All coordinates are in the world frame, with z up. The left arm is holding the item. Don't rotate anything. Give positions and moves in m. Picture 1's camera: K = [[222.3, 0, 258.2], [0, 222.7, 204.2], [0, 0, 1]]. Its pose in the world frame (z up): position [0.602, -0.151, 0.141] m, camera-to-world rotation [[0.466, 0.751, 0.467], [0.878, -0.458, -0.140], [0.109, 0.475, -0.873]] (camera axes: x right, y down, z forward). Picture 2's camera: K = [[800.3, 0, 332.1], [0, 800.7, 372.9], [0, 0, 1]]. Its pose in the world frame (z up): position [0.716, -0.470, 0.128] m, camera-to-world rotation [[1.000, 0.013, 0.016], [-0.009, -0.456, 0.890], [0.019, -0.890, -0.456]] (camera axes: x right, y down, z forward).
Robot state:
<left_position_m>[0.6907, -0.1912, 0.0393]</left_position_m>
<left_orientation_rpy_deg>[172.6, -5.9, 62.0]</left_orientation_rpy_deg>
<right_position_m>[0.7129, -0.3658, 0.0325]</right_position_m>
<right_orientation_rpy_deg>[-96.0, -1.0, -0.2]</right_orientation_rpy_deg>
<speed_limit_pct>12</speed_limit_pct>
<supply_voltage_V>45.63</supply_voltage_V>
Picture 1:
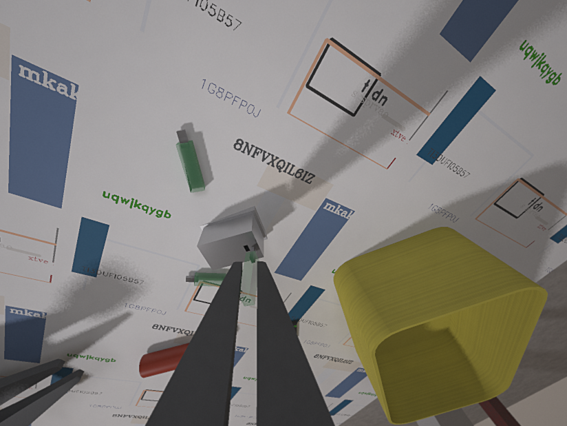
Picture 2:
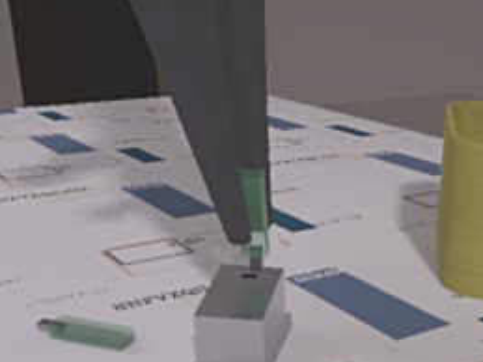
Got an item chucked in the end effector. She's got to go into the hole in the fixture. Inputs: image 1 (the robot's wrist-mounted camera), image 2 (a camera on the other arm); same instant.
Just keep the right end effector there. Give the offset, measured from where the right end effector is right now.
[0.0000, 0.0000, 0.0000]
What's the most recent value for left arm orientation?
[172.6, -5.9, 62.0]
